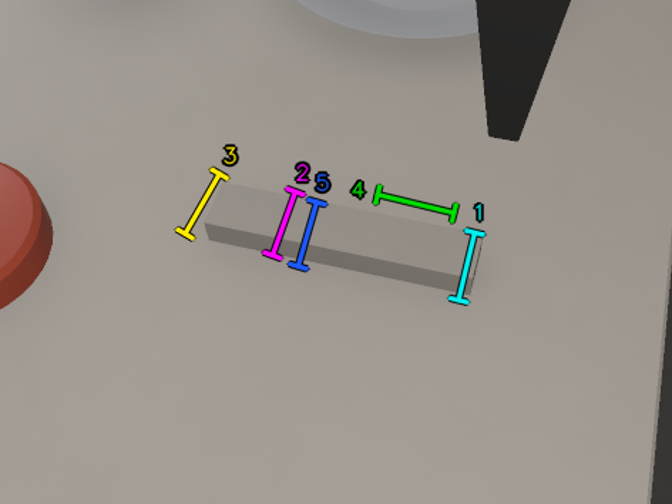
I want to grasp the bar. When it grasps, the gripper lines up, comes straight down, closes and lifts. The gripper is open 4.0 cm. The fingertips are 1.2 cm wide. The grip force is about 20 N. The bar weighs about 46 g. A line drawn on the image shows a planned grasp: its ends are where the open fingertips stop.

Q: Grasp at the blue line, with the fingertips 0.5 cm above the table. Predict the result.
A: It's held firmly, and lifts cleanly.
